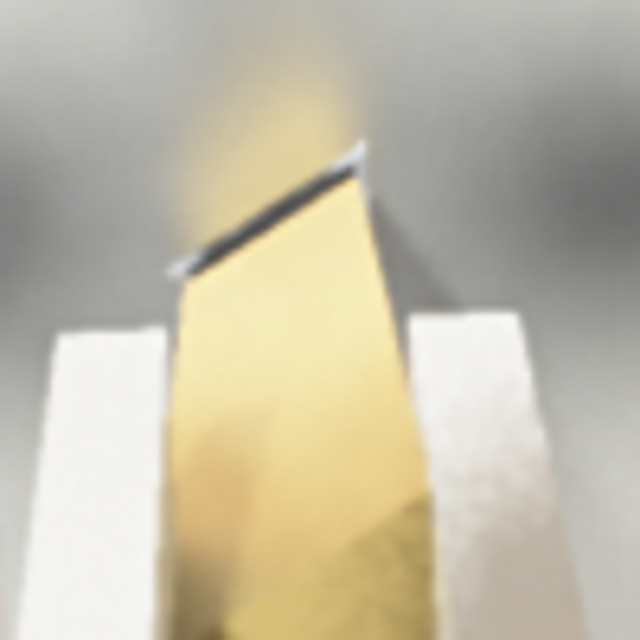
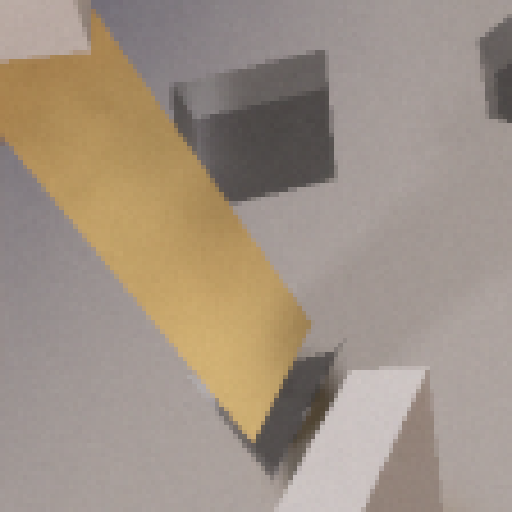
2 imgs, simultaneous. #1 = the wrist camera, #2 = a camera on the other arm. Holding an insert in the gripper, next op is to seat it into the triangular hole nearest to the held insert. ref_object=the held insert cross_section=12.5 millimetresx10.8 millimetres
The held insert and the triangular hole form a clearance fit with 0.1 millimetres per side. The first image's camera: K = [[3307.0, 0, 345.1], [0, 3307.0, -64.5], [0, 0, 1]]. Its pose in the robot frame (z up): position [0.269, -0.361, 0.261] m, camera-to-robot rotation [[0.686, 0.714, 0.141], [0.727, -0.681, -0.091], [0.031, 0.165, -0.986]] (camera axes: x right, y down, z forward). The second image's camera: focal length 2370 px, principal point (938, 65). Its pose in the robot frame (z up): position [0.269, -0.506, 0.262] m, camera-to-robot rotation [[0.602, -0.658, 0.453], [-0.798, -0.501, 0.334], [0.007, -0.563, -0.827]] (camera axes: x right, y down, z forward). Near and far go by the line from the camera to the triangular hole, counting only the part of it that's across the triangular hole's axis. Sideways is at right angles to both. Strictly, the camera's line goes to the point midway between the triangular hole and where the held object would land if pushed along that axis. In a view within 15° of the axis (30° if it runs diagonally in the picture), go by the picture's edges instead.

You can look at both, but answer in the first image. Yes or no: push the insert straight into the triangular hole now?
Yes. It's lined up and straight, so guide it straight in.
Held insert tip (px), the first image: (302, 279)
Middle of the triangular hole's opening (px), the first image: (300, 267)
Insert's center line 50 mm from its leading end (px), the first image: (319, 457)
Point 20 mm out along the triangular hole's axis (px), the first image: (305, 323)
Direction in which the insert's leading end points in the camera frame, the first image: [-0.03, -0.06, 1.00]
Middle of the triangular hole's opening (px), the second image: (268, 397)
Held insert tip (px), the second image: (248, 373)
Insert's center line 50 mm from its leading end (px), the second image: (23, 82)
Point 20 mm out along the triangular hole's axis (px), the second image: (192, 300)
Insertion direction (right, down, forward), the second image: [0.10, 0.54, 0.84]
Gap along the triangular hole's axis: 5.3 mm
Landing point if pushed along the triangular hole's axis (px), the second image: (267, 397)
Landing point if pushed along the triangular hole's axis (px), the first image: (301, 266)
